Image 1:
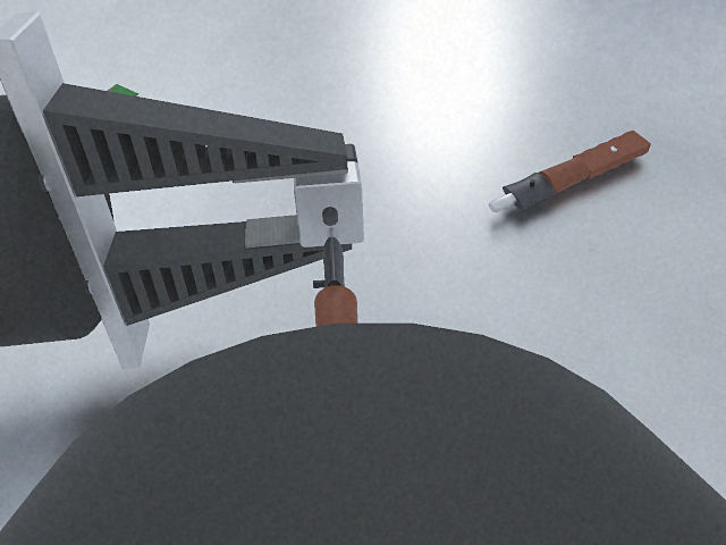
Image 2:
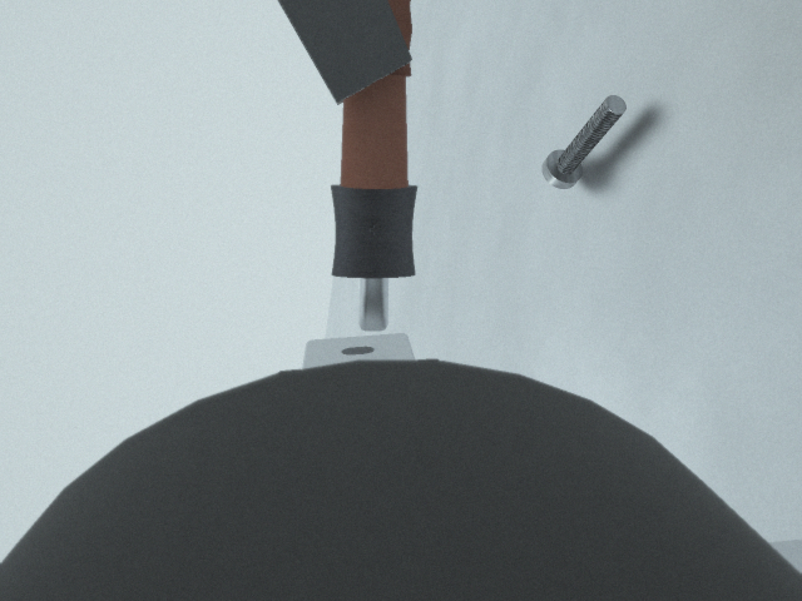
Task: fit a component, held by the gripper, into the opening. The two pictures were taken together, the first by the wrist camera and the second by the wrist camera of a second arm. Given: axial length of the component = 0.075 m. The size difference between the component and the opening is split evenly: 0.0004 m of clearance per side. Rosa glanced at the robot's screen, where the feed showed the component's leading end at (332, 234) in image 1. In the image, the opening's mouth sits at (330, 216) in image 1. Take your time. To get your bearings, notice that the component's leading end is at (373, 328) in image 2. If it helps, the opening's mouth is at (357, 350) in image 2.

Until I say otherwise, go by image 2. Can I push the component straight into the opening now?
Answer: No. Tilt the component's back end 4 deg left, pivoting on its tip. Shift the component 3.1 mm left. Then push it straight in.
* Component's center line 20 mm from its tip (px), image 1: (334, 285)
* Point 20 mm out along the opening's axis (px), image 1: (334, 261)
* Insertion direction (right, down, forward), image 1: [-0.08, -0.63, 0.77]
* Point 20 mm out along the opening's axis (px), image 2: (350, 244)
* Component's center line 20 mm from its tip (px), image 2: (374, 220)
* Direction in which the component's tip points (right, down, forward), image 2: [-0.02, 0.96, 0.28]
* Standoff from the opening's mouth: 4.0 mm
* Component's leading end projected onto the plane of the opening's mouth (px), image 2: (374, 349)
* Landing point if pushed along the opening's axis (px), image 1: (331, 225)
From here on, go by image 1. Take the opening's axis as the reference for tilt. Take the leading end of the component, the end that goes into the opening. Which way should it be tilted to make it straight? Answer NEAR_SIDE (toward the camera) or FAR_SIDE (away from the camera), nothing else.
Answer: FAR_SIDE
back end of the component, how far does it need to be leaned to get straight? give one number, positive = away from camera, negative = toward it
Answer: -4°
